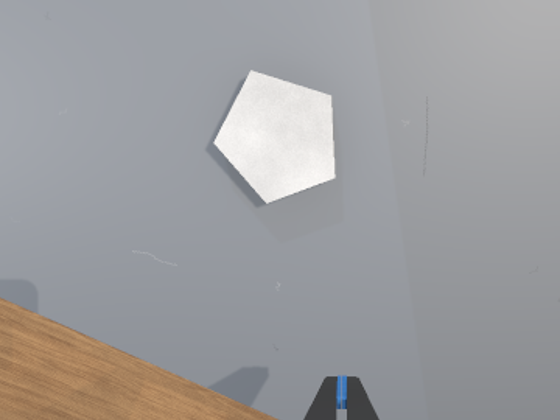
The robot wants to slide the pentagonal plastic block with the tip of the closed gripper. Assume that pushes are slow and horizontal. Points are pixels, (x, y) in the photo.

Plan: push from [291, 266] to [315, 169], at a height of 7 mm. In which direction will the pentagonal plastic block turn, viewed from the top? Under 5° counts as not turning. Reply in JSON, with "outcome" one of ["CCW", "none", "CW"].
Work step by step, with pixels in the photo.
In the photo, it goes mostly up.
The center of mass is at [281, 139].
The push's line passes right of the center of mass.
Pushing up, right of the center of mass, turns it counterclockwise.
Answer: {"outcome": "CCW"}
